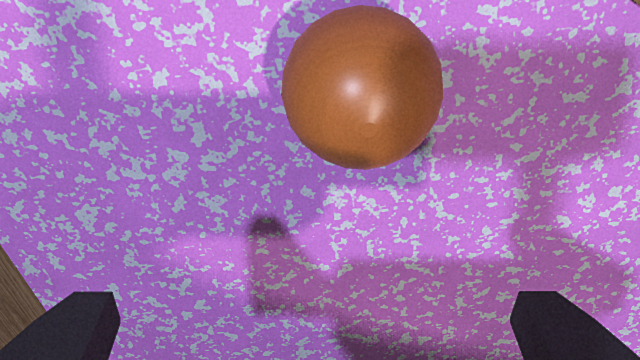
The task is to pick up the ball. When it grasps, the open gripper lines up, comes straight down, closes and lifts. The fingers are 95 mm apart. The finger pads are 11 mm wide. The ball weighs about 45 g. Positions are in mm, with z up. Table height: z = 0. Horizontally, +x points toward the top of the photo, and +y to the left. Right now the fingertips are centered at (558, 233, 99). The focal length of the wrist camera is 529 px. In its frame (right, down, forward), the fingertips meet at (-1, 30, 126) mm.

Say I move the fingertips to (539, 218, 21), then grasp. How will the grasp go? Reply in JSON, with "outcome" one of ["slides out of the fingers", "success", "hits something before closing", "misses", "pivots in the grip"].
{"outcome": "misses"}

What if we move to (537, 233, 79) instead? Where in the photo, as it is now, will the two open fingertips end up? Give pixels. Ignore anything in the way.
(152, 299) and (477, 299)

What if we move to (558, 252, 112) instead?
(11, 353) and (448, 351)
